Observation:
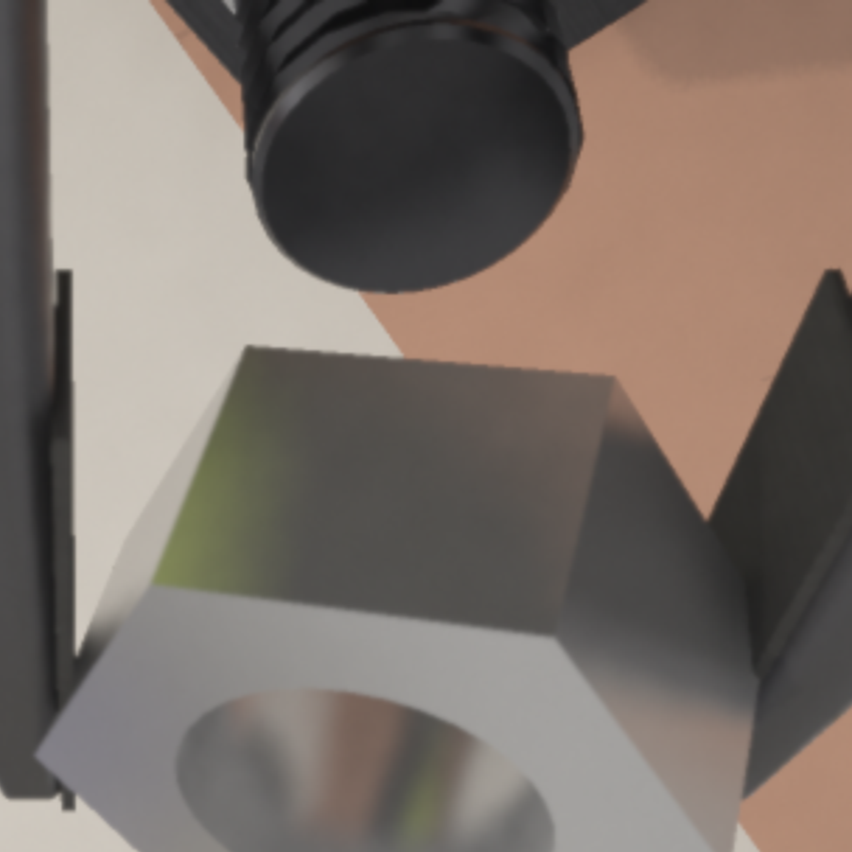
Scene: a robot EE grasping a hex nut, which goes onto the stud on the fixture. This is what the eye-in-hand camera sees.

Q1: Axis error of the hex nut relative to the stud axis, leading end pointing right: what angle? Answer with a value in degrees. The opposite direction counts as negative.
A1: 17
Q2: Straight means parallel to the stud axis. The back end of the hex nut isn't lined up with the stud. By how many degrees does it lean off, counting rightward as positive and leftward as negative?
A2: -17°
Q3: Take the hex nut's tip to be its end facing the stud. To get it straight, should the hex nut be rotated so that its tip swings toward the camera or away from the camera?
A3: Toward the camera
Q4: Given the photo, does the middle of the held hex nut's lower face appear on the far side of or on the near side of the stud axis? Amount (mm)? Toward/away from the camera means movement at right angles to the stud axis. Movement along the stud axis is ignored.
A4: 9.4 mm to the far side
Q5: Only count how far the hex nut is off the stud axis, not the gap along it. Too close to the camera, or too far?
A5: Too far.
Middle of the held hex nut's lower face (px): (428, 573)
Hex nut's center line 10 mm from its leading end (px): (389, 707)
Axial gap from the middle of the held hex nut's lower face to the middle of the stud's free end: 22.1 mm
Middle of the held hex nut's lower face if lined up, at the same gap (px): (455, 457)
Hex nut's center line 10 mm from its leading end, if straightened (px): (447, 717)
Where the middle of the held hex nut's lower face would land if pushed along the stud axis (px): (392, 301)
